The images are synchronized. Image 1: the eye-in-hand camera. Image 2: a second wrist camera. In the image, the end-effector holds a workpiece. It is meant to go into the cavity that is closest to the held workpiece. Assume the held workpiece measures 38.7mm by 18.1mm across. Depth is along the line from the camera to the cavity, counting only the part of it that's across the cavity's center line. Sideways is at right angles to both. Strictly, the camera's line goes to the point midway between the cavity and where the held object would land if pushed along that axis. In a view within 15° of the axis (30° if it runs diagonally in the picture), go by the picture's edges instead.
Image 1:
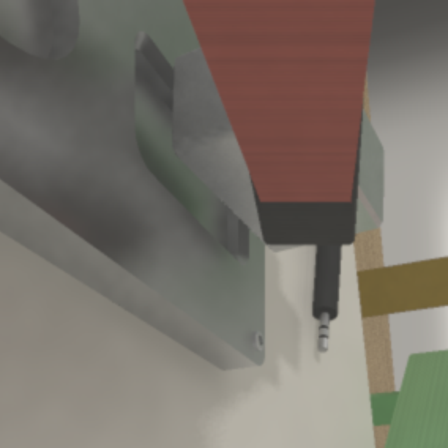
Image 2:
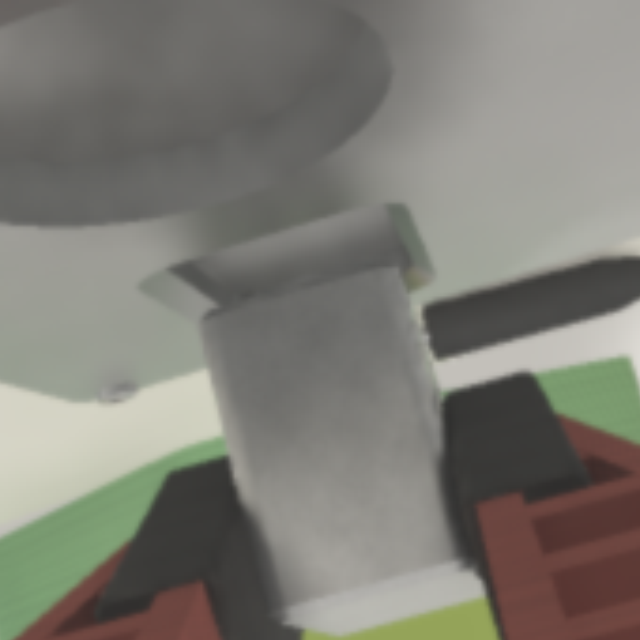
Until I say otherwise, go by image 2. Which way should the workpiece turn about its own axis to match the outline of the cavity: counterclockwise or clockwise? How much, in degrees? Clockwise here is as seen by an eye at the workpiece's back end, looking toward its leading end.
1° counterclockwise
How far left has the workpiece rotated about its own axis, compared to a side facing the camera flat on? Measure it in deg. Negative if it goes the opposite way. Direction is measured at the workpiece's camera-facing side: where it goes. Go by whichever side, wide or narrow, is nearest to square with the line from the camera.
+5
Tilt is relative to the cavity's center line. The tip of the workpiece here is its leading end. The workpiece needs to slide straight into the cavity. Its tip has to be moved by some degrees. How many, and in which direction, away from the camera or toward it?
5 degrees, toward the camera.
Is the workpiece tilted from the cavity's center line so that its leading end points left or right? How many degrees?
1° right
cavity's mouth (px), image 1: [201, 165]
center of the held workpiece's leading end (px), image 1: [229, 168]
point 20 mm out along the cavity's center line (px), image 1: [291, 143]
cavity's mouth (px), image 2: [305, 282]
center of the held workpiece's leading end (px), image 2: [324, 334]
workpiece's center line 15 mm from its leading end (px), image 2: [363, 481]
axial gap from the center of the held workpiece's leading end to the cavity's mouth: 4.9 mm
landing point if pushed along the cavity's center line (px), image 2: [311, 287]
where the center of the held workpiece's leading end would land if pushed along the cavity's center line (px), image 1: [208, 173]
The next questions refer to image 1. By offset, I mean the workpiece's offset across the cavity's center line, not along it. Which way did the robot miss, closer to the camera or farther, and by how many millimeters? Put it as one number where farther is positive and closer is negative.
+2.4 mm
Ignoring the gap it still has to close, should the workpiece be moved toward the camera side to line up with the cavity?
Yes
